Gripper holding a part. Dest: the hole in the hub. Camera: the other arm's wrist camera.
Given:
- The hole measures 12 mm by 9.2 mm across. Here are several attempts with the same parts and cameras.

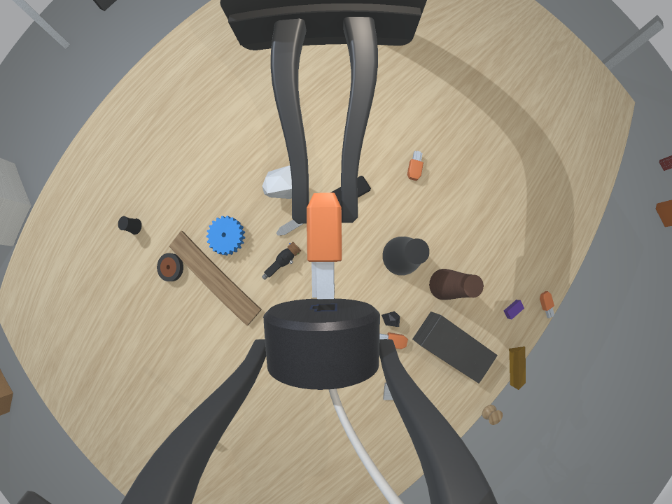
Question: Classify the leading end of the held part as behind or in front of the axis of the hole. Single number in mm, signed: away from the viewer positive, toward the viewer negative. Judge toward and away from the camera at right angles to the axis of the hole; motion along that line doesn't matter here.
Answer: 0
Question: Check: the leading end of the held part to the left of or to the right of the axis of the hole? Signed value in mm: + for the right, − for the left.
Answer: 0
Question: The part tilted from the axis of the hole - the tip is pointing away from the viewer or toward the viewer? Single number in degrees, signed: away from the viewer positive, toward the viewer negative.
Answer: 0.0
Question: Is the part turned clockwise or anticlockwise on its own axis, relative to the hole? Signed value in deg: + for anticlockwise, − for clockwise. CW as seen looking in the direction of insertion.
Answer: 0.0

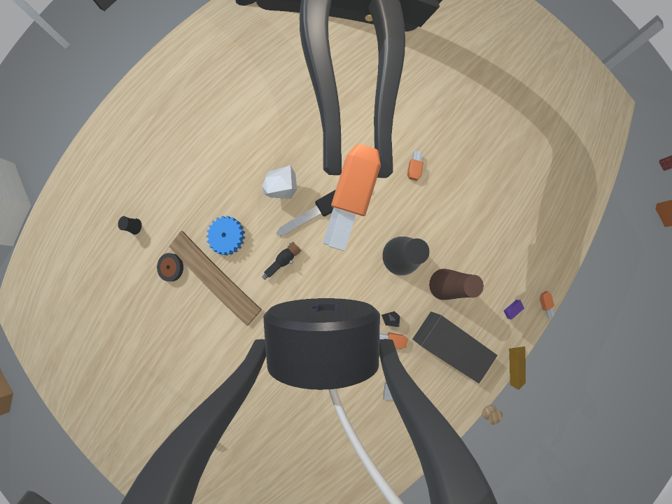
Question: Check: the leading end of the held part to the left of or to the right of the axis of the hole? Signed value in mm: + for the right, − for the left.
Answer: +4
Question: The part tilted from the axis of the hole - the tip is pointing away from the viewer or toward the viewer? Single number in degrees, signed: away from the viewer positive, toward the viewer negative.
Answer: +6.8
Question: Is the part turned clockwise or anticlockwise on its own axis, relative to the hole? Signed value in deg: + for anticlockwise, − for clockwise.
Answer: +3.7

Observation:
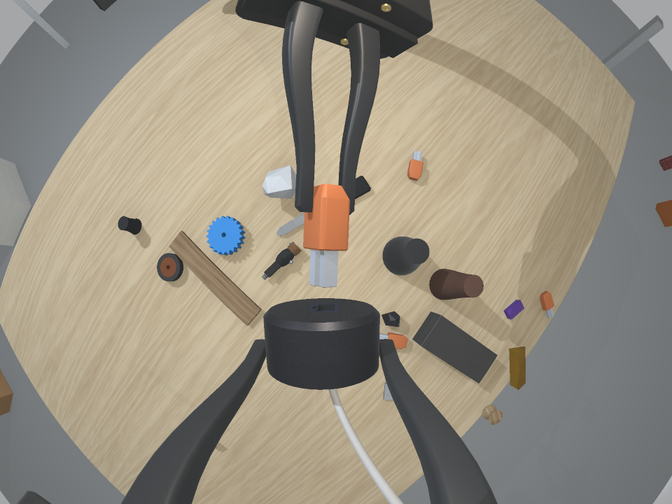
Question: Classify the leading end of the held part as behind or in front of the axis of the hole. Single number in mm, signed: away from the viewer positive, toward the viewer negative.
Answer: +4
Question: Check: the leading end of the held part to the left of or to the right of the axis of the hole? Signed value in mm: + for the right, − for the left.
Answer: -1
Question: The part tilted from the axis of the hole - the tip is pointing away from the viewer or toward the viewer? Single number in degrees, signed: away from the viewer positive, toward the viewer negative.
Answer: +1.0
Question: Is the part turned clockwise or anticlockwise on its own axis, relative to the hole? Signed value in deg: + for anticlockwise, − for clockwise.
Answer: +30.7

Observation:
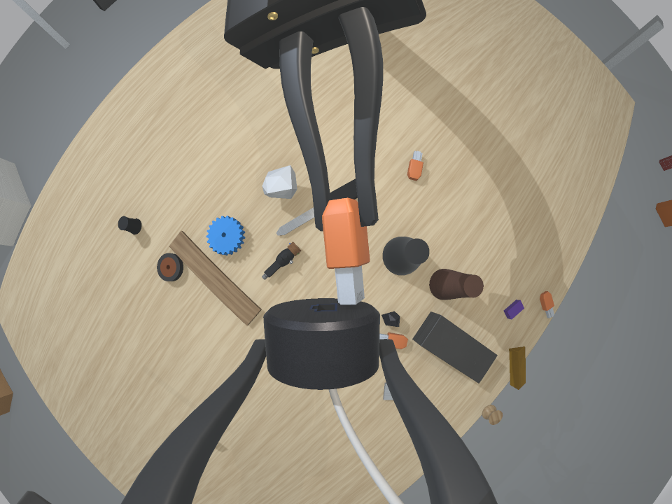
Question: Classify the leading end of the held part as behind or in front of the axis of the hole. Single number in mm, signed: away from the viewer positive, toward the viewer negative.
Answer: 0
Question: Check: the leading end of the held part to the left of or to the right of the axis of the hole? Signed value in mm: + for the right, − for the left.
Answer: +11
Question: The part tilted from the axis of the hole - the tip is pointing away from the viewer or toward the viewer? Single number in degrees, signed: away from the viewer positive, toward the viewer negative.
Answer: -0.4
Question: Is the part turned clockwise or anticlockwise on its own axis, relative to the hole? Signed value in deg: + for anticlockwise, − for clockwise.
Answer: -21.8

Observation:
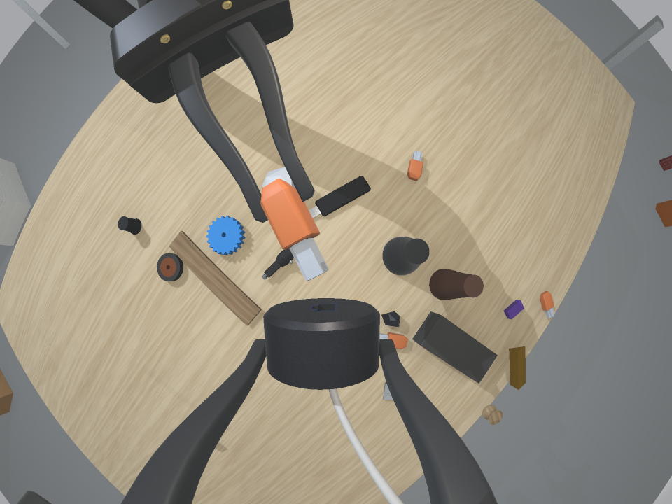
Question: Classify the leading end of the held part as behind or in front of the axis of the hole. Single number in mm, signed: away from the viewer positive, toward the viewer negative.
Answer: -1
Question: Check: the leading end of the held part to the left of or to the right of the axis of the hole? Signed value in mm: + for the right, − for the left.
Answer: -3
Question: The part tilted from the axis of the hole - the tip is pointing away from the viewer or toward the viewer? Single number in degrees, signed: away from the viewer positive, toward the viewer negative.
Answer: -3.8
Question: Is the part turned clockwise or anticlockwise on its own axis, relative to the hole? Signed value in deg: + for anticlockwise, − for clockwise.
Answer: -8.7

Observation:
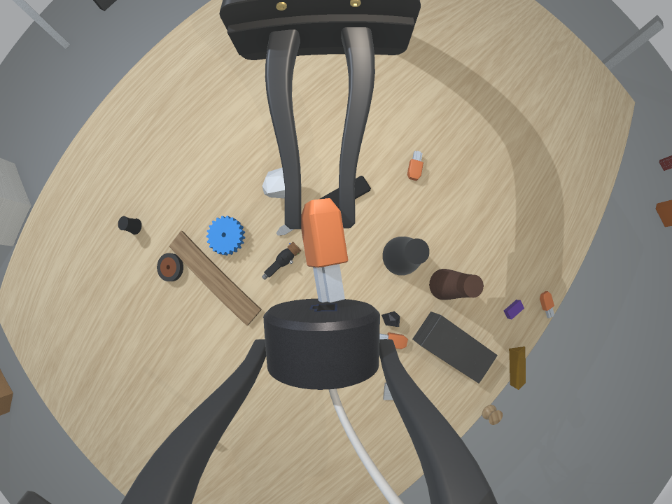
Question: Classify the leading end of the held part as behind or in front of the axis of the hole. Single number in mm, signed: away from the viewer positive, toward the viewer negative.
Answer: +3
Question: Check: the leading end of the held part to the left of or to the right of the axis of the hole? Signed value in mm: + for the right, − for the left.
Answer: +3
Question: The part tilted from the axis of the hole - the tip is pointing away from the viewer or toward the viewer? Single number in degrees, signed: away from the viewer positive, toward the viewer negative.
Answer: 0.0
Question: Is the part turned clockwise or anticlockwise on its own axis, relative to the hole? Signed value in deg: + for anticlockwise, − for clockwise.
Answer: +22.1

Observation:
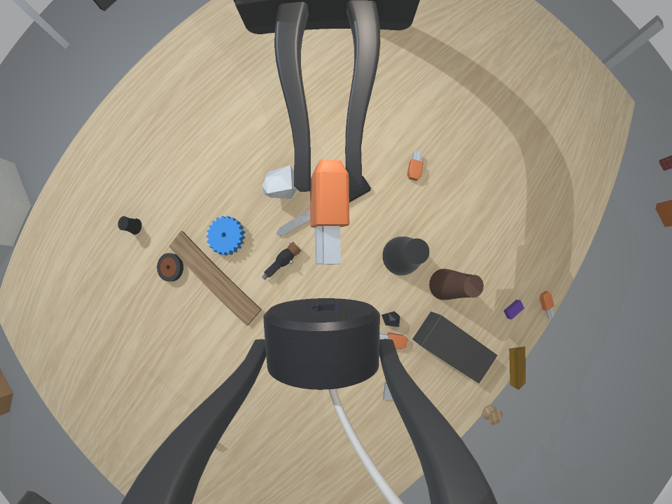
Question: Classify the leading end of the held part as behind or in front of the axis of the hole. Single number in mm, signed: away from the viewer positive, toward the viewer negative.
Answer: +1
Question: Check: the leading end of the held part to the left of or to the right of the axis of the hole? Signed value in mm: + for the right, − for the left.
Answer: +2
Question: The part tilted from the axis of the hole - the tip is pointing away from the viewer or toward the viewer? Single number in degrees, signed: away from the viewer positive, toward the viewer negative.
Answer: 0.0
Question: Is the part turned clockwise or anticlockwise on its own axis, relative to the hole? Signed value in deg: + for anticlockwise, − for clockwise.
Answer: +14.0

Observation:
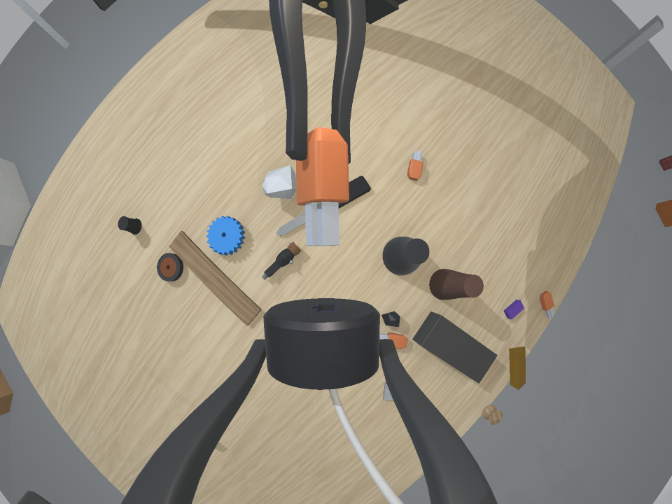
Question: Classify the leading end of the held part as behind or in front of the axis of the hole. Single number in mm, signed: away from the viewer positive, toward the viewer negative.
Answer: -13
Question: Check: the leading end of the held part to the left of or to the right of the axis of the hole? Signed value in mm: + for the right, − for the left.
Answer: -1
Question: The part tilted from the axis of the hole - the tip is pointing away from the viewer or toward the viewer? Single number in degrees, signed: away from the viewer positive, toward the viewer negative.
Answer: +2.0
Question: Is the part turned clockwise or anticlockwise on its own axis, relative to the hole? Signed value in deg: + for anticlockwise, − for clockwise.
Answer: +32.2
